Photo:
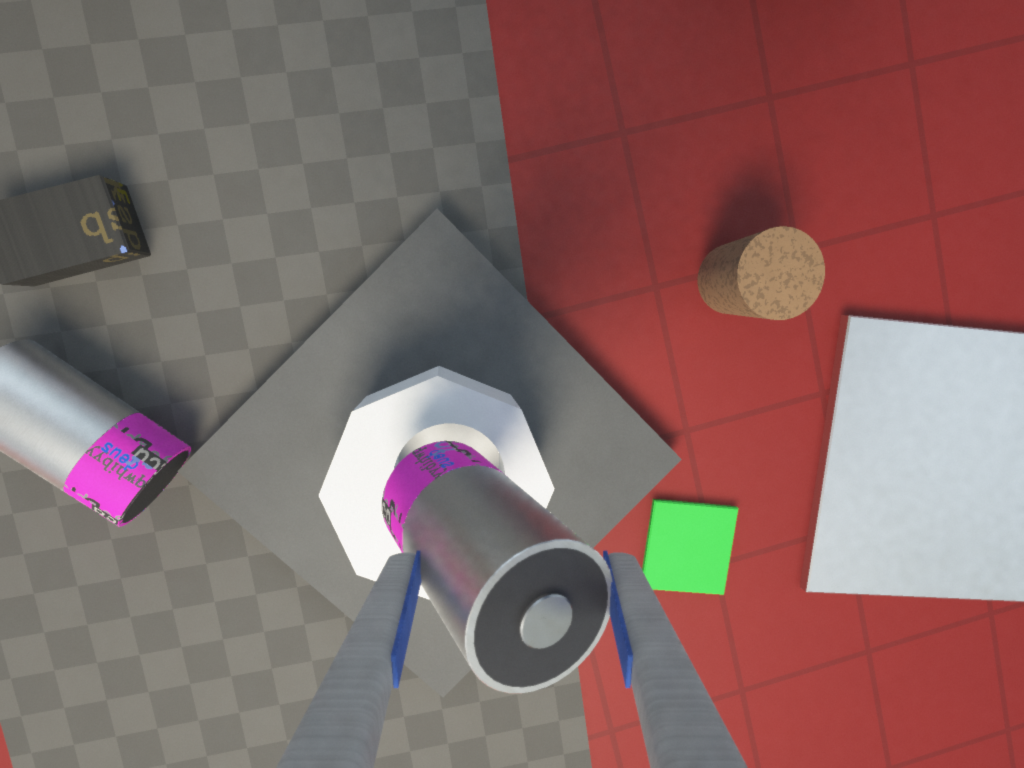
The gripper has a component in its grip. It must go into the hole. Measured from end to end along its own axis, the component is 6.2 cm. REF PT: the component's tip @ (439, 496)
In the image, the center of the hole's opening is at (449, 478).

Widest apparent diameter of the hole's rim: 113 px
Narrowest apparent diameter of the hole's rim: 108 px
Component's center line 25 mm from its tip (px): (473, 535)
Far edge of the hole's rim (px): (448, 532)
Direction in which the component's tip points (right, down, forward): [-0.44, -0.23, 0.87]
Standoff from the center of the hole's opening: 19 mm
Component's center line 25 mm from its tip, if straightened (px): (437, 527)
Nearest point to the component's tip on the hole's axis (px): (449, 497)
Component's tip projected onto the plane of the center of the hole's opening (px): (439, 477)
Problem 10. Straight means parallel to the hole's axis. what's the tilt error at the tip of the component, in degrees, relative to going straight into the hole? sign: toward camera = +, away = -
+6.9°
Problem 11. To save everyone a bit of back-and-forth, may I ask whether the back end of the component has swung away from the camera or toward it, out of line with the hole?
Away
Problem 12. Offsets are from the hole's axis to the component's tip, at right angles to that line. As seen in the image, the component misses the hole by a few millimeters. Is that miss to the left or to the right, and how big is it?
To the left, 3 mm
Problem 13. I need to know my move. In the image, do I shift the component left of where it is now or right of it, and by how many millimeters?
Right of it, 3 mm
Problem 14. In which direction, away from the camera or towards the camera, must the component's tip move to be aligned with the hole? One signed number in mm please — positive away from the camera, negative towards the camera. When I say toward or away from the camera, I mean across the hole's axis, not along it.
0
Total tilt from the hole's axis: 21.6°
